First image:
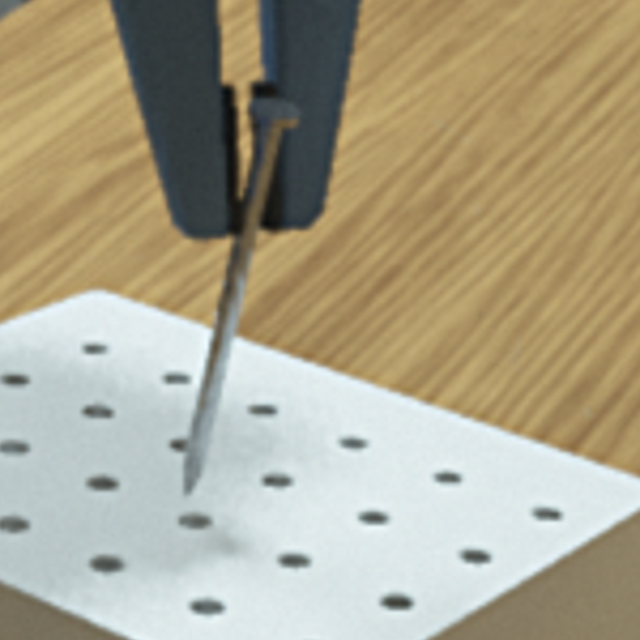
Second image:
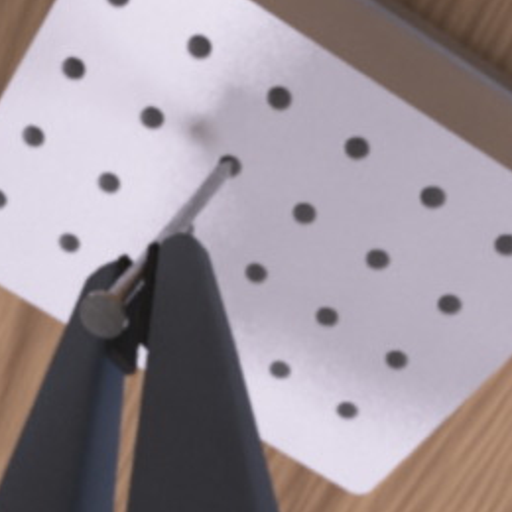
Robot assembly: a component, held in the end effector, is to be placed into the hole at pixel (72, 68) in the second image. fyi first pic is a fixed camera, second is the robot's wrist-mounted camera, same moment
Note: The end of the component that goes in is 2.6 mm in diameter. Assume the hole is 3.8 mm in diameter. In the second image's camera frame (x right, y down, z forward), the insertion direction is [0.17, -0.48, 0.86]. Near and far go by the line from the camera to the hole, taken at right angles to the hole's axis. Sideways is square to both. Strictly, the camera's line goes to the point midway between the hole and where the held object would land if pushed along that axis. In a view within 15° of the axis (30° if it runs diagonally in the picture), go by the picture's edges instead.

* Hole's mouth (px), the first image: [397, 600]
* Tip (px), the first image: [186, 497]
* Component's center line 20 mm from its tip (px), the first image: [221, 341]
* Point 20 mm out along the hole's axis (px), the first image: [408, 429]
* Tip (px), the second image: [230, 162]
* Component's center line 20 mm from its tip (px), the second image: [186, 215]
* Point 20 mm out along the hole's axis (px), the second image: [34, 122]
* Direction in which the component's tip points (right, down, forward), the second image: [0.33, -0.39, 0.86]
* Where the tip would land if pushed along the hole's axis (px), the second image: [233, 151]
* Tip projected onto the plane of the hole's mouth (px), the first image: [185, 530]

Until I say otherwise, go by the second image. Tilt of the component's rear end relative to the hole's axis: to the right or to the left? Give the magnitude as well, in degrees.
11 degrees left

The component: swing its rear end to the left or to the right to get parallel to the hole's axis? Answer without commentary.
Right

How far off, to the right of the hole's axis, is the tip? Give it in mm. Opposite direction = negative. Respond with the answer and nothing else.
28.2

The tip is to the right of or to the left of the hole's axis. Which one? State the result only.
Right

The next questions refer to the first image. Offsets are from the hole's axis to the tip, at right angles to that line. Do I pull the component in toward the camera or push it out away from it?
Pull it in toward the camera, 15.2 mm.
